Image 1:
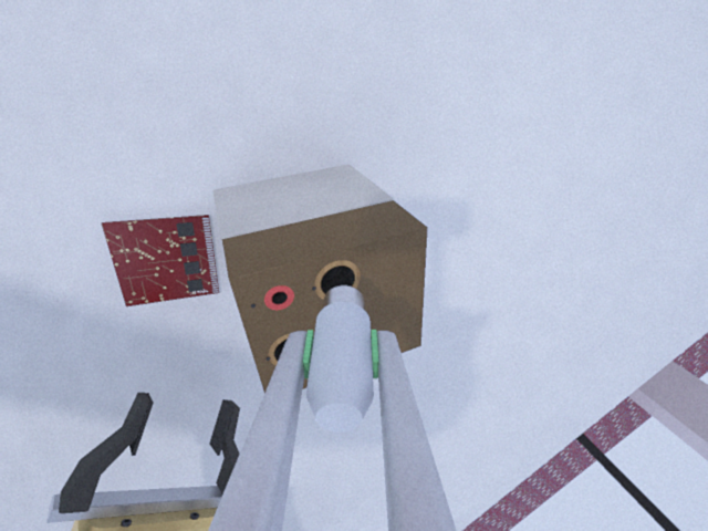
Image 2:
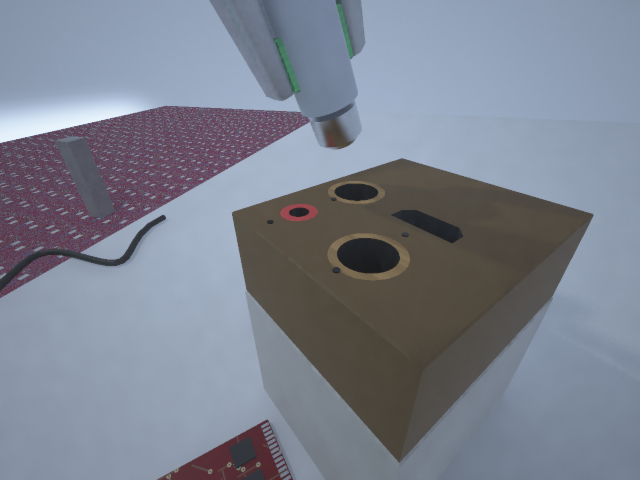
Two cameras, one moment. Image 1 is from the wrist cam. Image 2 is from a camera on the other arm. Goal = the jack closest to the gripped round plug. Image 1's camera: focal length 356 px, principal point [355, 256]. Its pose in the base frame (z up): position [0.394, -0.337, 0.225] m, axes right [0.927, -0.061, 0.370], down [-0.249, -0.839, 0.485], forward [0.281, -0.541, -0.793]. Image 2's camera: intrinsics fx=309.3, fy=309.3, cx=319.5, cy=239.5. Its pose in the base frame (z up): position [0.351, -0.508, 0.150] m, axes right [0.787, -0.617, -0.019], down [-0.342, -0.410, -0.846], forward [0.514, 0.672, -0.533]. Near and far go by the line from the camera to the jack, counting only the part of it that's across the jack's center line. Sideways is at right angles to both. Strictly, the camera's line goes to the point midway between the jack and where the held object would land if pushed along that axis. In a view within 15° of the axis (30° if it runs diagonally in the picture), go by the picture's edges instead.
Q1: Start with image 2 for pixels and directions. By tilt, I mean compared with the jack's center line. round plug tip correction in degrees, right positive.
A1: -17
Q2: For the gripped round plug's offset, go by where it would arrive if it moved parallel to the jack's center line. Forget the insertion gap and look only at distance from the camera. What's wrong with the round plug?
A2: Too far from the camera.
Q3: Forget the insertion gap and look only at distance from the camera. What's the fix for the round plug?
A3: Move it toward the camera.
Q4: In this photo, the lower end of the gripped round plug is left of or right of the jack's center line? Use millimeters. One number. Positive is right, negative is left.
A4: -5.9
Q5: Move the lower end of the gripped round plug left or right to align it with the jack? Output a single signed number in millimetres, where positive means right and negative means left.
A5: +5.9
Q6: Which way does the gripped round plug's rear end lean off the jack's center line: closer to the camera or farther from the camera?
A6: Closer
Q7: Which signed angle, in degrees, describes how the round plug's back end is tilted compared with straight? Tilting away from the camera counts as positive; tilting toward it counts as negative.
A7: -14°
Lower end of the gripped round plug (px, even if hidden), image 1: [344, 299]
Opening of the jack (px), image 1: [337, 281]
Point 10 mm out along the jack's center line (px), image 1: [345, 294]
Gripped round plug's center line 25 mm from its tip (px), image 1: [342, 345]
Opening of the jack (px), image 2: [356, 191]
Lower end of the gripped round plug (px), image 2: [341, 140]
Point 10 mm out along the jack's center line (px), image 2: [357, 165]
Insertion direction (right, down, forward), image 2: [0.02, 0.85, 0.53]
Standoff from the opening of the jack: 18.5 mm
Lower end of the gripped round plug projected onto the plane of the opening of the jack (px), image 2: [340, 190]
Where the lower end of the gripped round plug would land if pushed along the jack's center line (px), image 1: [329, 274]
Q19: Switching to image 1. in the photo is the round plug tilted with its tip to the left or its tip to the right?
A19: right
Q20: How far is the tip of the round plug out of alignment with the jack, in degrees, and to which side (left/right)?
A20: 20 degrees, right
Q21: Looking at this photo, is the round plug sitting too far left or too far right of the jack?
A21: It's sitting too far left.
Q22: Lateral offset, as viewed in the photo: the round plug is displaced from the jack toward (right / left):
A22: Left
